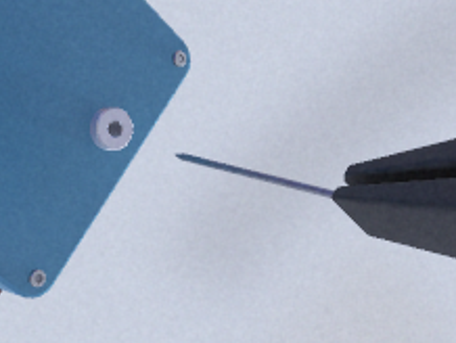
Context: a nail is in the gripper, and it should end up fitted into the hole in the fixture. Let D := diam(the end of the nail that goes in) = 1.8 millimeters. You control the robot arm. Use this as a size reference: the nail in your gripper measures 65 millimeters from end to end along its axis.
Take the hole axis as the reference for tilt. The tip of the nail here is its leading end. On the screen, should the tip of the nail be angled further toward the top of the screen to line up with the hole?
No
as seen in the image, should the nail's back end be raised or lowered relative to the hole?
it should be raised.
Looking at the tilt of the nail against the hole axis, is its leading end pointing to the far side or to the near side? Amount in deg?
near side, 12°
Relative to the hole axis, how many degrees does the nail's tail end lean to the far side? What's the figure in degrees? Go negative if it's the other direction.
12
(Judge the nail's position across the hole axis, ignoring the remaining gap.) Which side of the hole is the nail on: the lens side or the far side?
the far side
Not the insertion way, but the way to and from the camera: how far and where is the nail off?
6.1 mm too far from the camera
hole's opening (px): [115, 128]
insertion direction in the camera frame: [-0.65, -0.07, 0.76]
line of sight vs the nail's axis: 49°
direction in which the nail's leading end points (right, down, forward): [-0.78, -0.22, 0.59]
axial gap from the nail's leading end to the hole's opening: 16.3 mm
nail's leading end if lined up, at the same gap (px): [153, 129]
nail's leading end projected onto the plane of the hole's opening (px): [136, 152]
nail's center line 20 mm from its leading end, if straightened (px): [228, 157]
